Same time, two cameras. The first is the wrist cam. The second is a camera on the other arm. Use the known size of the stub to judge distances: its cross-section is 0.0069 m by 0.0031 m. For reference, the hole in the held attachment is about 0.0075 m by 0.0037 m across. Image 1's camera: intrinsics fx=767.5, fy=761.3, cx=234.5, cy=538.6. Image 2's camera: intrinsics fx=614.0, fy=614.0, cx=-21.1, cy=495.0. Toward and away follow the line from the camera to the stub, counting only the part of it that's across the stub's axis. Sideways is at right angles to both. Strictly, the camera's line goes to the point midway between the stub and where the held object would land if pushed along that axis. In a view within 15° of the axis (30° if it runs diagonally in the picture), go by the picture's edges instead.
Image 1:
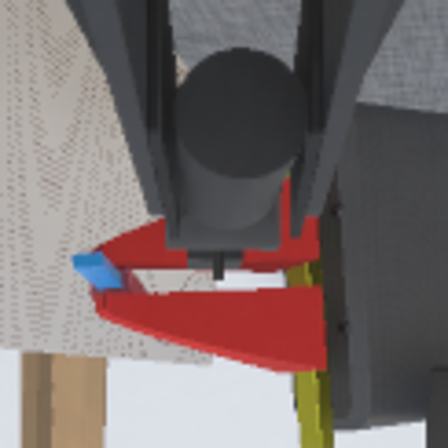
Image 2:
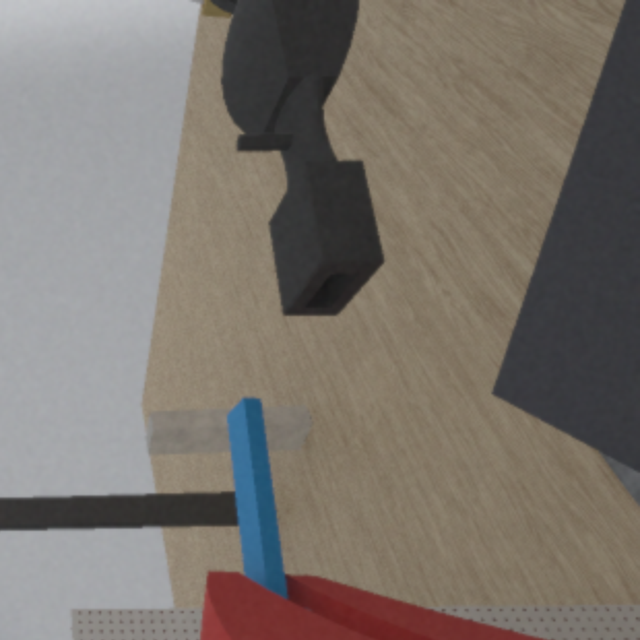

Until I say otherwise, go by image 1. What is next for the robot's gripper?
Swing the held attachment's back end 2 deg to the left, pivoting on its leading end. Roll it 5 deg anticlockwise, as seen from its back end. Move the held attachment 29.1 mm to the left and 1.7 mm toward the bottom of the picture. Then guide it straight on.
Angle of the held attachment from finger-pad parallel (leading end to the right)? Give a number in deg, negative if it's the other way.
-4
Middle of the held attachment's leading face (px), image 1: [213, 251]
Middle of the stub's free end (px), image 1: [87, 260]
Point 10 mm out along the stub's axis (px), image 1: [79, 252]
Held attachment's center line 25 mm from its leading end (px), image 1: [217, 231]
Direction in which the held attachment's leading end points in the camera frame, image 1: [-0.06, -0.21, 0.98]
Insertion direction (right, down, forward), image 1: [-0.02, -0.19, 0.98]
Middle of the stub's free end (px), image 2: [243, 407]
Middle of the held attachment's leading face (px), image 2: [330, 291]
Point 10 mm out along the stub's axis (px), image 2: [237, 358]
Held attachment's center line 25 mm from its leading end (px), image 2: [304, 147]
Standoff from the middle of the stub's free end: 2.2 mm
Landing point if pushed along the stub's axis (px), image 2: [333, 304]
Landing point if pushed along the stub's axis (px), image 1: [213, 253]
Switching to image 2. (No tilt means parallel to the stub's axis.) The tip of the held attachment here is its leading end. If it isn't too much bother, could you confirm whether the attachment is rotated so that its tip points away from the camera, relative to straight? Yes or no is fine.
Yes
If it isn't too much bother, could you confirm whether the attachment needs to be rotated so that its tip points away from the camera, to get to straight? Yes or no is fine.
No
